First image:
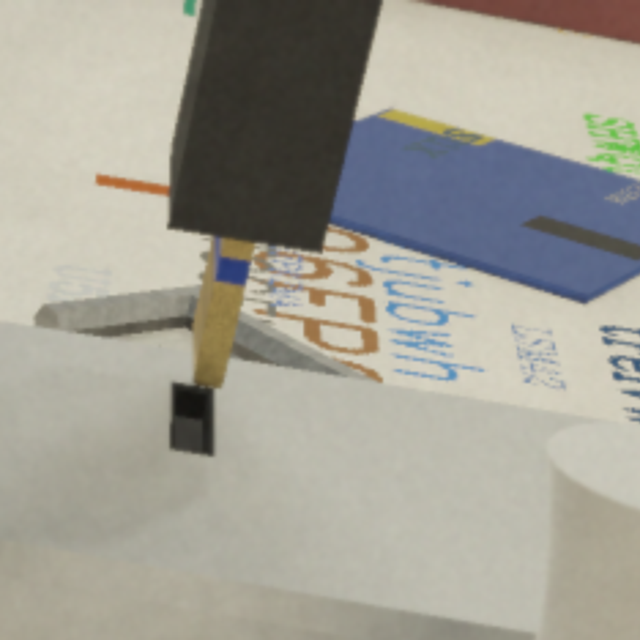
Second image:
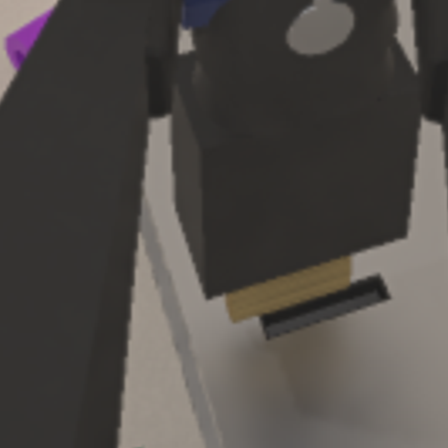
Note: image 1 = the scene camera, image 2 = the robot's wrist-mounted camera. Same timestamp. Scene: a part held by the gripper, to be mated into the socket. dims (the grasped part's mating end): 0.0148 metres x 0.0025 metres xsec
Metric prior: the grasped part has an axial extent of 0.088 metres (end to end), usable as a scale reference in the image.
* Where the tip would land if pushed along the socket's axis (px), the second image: (287, 314)
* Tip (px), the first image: (206, 357)
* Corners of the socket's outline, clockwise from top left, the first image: (177, 384), (209, 389), (209, 454), (175, 448)
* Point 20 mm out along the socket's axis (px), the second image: (331, 203)
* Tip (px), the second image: (288, 296)
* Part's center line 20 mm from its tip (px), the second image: (291, 190)
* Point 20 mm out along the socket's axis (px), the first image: (242, 192)
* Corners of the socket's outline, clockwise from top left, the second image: (262, 314), (378, 277), (386, 296), (269, 335)

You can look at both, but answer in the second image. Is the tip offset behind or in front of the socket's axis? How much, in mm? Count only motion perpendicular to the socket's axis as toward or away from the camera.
1.4 mm in front

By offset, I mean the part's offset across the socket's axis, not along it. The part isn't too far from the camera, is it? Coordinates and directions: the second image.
No, it isn't.
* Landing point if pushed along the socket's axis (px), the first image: (197, 399)

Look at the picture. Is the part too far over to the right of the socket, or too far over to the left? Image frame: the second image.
left
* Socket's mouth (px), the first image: (192, 418)

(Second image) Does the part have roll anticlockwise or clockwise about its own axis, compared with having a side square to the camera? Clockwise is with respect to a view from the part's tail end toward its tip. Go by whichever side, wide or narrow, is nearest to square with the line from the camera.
Anticlockwise

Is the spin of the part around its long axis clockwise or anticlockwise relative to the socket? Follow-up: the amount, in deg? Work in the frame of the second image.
0°

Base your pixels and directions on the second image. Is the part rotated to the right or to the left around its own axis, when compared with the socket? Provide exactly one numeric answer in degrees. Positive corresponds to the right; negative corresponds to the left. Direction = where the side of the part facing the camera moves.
0
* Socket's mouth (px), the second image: (324, 305)
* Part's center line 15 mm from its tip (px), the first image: (244, 190)

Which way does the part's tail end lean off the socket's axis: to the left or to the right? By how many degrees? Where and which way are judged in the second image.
0°
